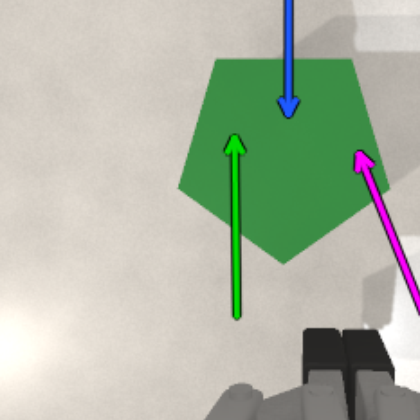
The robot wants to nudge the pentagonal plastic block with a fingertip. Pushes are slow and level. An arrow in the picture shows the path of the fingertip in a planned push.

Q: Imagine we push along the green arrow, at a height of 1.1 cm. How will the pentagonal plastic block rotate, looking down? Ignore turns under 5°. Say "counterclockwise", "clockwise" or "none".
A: clockwise
